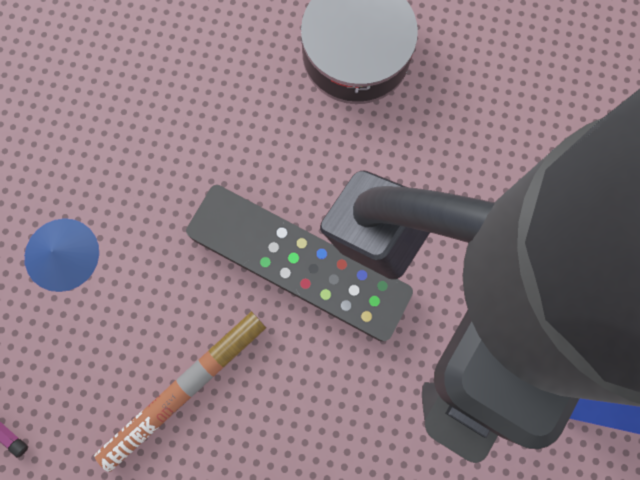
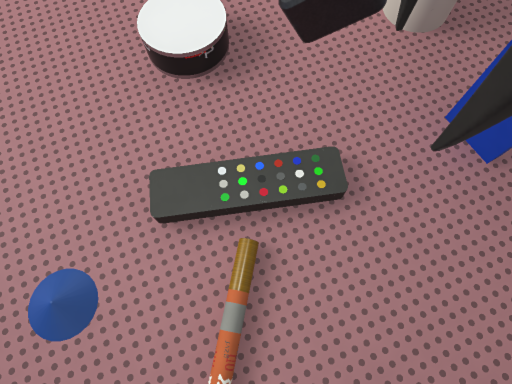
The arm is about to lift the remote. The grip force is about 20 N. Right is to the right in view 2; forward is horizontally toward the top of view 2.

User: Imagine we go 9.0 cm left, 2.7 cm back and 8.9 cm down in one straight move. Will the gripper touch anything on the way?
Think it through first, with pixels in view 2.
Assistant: Path of the gripper's tip: (415, 84) to (259, 187)
Height above the table: 11.8 cm to 2.9 cm
Nothing is in the way.
Answer: No.
